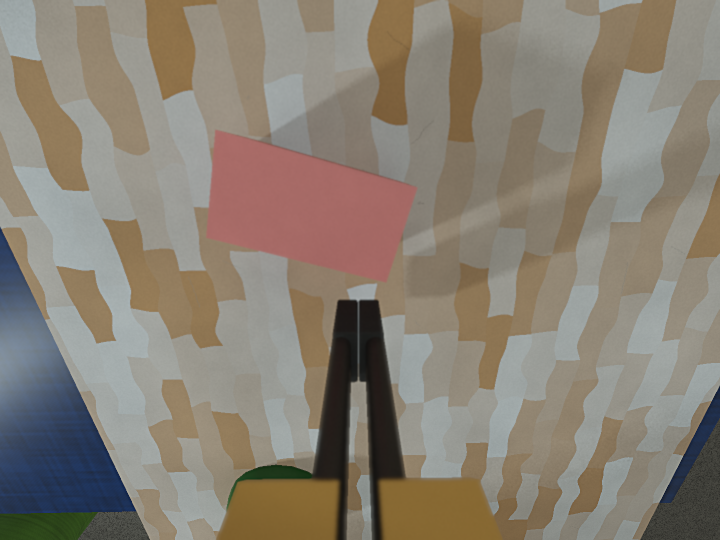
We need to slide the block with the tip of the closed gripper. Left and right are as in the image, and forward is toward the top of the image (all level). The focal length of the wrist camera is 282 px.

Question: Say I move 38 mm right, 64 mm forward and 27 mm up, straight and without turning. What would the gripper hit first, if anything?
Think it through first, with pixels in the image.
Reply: Path of the gripper's tip: (358, 321) to (524, 136)
Height above the table: 14 mm to 40 mm
After 19 mm, a finger hits the block at (382, 267).
Answer: The block

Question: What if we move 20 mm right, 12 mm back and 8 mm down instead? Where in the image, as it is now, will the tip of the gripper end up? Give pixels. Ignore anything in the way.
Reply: (403, 336)
